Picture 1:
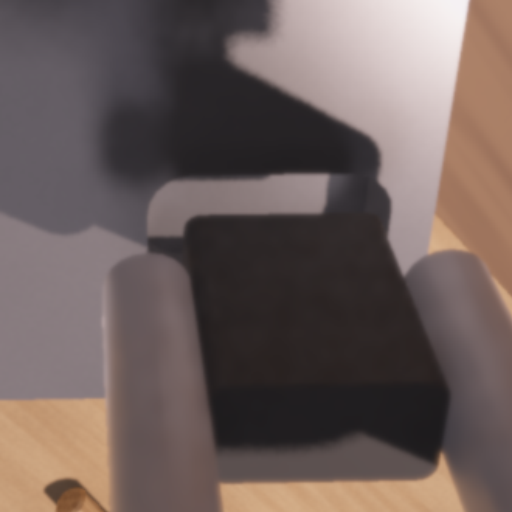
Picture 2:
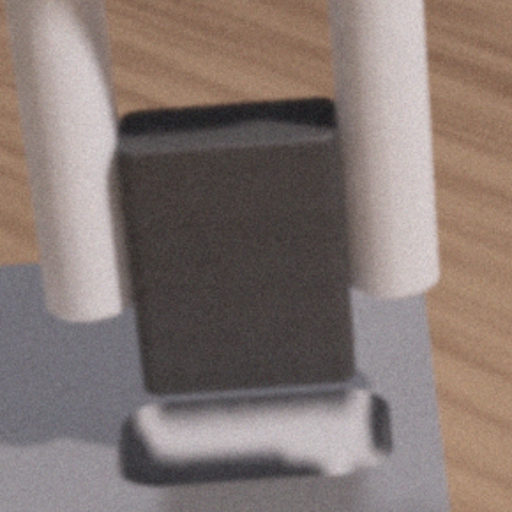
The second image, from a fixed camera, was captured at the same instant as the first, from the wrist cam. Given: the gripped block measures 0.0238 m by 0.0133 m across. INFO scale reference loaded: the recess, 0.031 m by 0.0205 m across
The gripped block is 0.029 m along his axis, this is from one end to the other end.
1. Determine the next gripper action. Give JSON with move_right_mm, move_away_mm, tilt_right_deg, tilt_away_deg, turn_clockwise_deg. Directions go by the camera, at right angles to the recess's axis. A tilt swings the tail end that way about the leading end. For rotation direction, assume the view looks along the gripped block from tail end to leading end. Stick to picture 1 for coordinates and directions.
{"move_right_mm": -1.0, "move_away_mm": 3.1, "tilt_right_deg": 0, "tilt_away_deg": 0, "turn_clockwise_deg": 0}
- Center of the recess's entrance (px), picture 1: (267, 242)
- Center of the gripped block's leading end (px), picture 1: (279, 257)
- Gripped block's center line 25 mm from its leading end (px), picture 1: (318, 406)
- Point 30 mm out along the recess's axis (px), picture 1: (310, 411)
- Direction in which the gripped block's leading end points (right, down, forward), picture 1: [-0.02, -0.45, 0.89]
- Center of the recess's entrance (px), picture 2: (254, 436)
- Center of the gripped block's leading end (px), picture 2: (250, 364)
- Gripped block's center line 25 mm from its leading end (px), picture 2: (230, 158)
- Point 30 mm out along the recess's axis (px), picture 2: (230, 191)
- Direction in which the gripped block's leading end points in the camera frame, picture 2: [0.07, 0.90, 0.44]
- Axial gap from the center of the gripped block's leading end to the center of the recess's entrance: 7.5 mm
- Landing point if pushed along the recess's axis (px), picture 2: (256, 423)
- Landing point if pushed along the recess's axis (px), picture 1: (270, 221)

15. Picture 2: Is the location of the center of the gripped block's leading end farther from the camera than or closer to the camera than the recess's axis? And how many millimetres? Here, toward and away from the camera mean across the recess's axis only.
Farther, 3.2 mm
